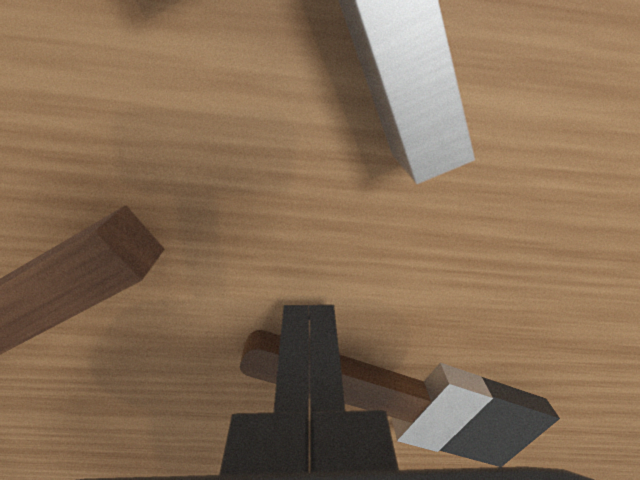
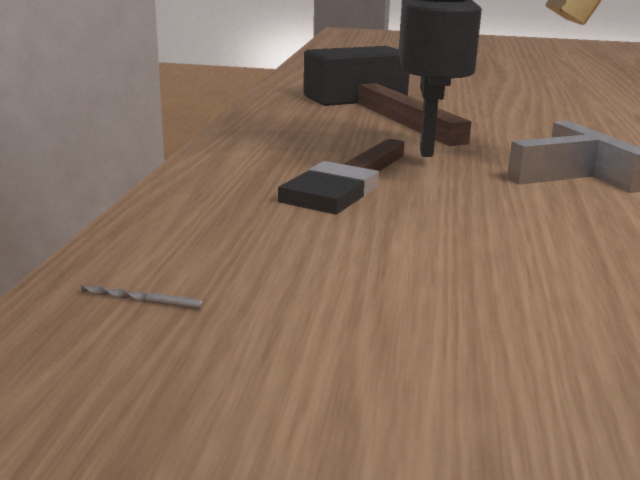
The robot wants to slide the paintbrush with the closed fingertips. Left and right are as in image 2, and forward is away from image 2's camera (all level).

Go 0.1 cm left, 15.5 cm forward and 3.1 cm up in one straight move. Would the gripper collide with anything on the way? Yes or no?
No
